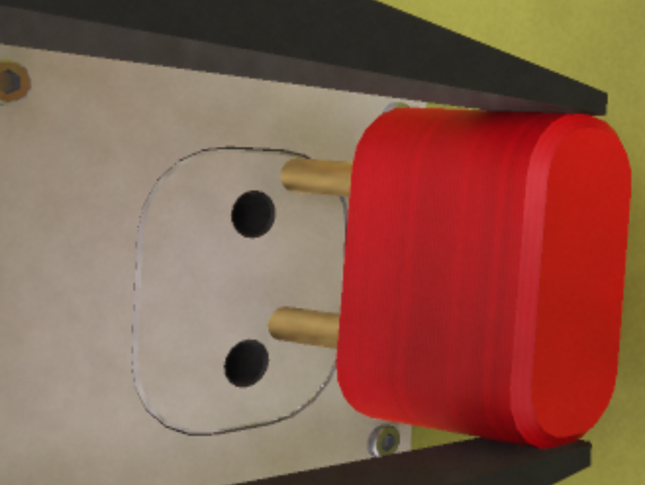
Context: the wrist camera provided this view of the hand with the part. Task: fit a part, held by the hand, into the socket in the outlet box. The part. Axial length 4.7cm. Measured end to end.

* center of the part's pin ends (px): [287, 249]
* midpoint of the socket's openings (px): [250, 288]
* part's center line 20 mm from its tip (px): [403, 261]
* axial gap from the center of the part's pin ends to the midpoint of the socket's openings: 3.4 mm
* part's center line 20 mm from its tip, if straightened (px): [404, 258]
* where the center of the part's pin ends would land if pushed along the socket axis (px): [268, 247]
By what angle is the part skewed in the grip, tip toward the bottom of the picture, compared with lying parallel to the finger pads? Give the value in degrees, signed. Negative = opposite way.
-2
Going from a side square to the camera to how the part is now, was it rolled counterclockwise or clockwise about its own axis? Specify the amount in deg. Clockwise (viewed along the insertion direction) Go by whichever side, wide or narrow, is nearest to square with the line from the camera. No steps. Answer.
6 degrees counterclockwise
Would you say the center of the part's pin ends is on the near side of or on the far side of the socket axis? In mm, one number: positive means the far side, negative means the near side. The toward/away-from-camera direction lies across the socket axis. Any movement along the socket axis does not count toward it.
1.5
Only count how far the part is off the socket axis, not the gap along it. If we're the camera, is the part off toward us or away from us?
away from us
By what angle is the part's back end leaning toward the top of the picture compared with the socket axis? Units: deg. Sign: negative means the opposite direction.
-1
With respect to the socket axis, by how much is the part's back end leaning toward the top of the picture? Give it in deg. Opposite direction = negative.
-1
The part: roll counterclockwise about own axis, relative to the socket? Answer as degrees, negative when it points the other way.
-1
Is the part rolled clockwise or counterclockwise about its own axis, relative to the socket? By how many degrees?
1 degree clockwise
